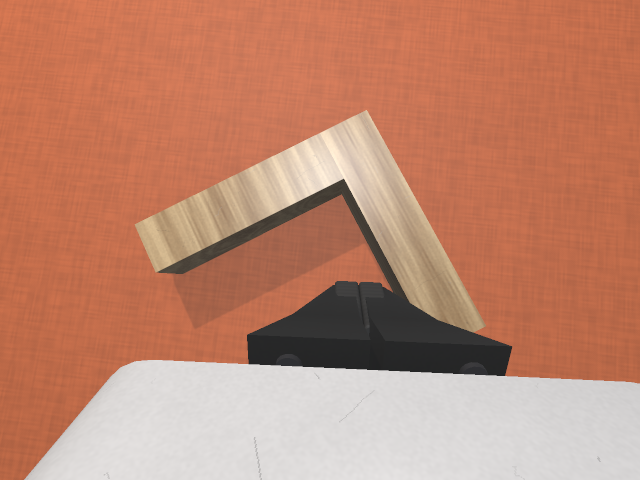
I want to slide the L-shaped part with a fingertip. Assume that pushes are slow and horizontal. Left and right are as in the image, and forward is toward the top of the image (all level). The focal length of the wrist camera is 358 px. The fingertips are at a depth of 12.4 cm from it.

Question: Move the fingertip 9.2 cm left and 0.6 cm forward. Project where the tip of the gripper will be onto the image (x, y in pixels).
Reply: [99, 275]

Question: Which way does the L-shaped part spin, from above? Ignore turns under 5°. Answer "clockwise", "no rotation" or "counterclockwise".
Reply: no rotation
